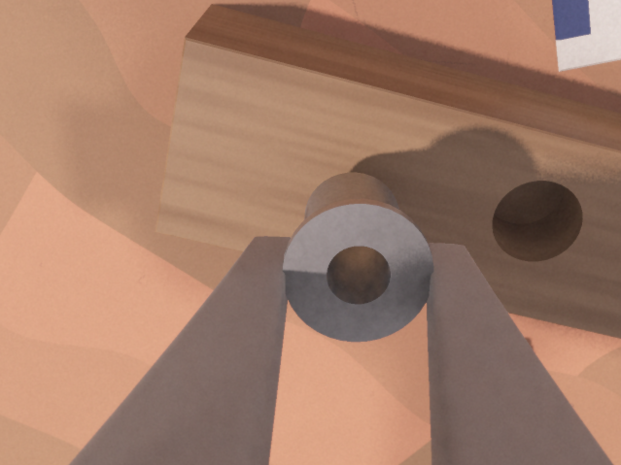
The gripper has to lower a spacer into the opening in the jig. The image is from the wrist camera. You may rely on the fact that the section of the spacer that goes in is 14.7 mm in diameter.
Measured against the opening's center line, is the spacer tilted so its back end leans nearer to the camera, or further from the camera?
nearer
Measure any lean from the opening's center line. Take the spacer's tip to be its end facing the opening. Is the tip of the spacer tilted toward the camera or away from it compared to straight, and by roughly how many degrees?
Away from the camera, 5°
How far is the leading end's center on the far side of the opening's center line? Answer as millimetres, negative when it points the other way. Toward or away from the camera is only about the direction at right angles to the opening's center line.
-10.6
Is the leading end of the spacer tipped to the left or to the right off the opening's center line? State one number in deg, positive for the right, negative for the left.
-5
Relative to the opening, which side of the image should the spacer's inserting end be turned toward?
Right
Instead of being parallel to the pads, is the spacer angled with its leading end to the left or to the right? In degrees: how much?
4 degrees left
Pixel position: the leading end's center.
[352, 217]
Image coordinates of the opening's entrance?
[537, 222]
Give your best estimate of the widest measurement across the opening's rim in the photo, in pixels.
92
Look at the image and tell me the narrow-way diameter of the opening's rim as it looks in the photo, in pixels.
79
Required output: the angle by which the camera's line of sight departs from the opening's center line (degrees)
28
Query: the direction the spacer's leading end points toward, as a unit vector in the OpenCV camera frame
[-0.07, -0.40, 0.91]
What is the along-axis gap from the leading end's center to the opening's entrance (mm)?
8.6
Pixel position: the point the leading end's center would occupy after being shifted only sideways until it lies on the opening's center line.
[546, 246]
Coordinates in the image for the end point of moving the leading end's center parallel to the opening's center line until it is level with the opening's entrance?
[353, 194]
